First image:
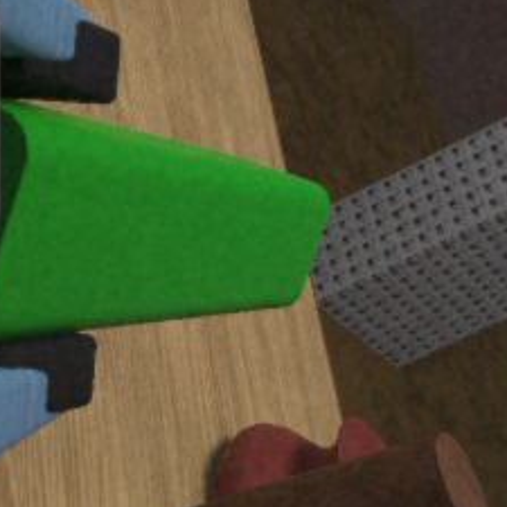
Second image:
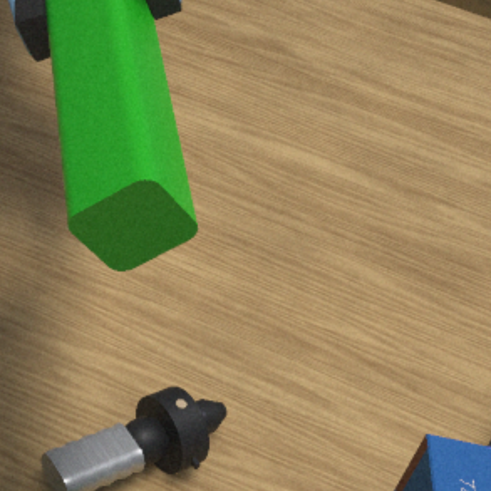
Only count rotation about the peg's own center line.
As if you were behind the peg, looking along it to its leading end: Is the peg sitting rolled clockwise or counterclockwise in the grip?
Clockwise
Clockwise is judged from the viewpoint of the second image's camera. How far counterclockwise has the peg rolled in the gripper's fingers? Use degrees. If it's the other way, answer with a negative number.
14
